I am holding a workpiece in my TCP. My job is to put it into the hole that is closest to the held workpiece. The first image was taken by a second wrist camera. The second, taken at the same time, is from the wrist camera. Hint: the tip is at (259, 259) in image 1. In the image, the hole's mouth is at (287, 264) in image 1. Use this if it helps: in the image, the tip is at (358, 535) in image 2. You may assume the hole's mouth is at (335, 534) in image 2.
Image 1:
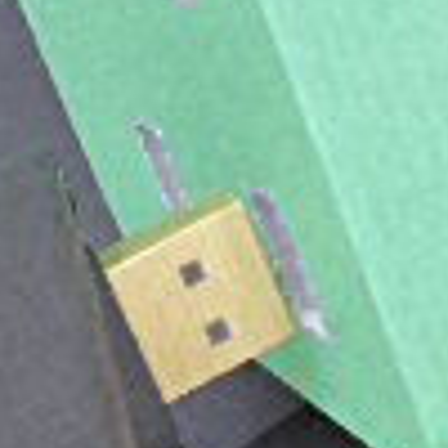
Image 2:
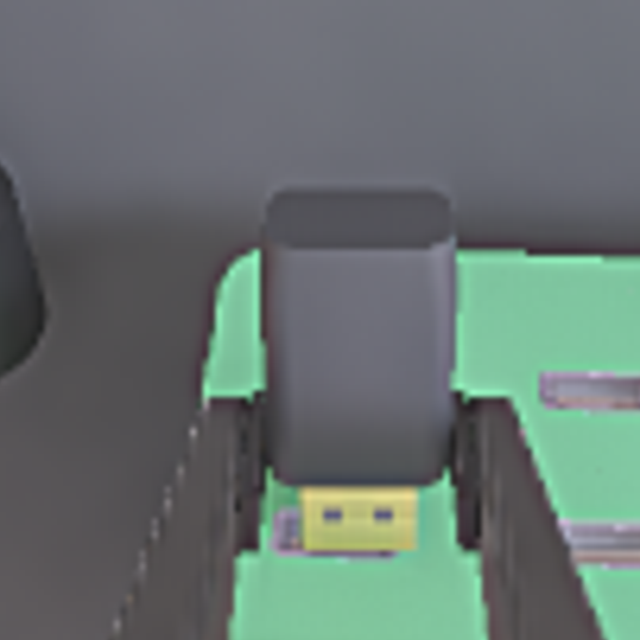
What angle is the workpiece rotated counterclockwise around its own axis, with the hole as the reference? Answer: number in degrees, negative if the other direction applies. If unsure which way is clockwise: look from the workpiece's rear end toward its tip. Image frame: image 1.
3

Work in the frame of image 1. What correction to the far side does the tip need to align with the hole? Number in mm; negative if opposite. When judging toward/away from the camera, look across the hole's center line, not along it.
3.2

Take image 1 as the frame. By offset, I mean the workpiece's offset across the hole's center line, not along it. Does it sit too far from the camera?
No.

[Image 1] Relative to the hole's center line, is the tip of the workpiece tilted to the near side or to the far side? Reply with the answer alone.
near side

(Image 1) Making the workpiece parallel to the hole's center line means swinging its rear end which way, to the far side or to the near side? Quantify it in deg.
near side, 3°

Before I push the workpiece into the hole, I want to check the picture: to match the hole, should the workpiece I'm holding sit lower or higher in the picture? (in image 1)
lower

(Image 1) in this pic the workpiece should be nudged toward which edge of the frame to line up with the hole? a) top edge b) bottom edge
b
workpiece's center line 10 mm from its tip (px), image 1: (145, 320)
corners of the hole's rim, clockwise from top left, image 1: (245, 186), (275, 203), (329, 341), (299, 320)
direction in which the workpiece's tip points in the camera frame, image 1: [0.87, -0.47, 0.13]
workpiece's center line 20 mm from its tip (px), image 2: (358, 399)
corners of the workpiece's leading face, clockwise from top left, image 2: (303, 519), (413, 520), (414, 551), (302, 551)
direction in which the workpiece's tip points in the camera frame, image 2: [0.00, 0.73, 0.69]
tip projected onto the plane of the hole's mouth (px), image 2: (358, 551)
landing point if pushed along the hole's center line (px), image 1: (288, 243)

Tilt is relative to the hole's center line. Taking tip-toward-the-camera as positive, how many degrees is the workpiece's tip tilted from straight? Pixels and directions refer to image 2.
3 degrees

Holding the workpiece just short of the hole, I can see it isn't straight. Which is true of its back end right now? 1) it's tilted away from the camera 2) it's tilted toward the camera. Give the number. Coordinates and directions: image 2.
1
